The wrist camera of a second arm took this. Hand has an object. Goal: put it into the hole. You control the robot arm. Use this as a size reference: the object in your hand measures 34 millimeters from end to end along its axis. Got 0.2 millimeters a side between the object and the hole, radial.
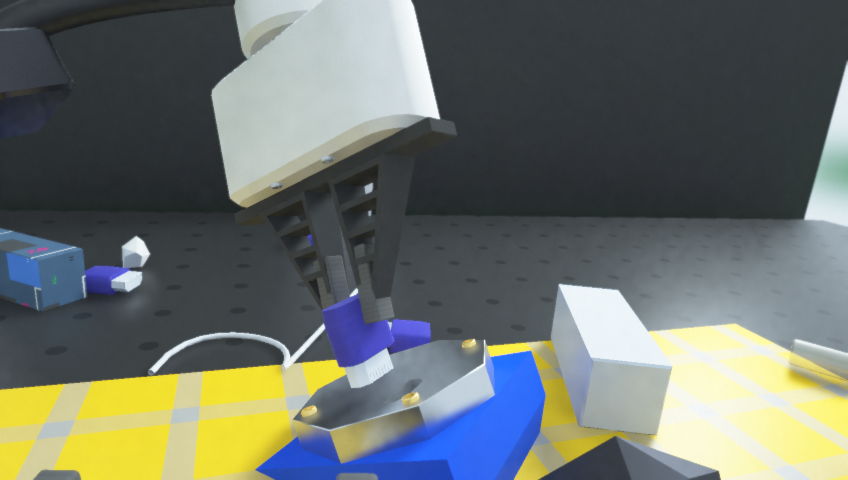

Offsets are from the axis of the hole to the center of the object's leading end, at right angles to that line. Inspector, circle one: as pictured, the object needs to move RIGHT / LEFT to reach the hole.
Right

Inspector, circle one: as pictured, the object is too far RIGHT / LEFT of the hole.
Left

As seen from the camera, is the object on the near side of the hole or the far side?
far

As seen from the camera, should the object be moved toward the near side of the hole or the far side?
near

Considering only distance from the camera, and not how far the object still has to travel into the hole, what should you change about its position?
Move it closer to the camera
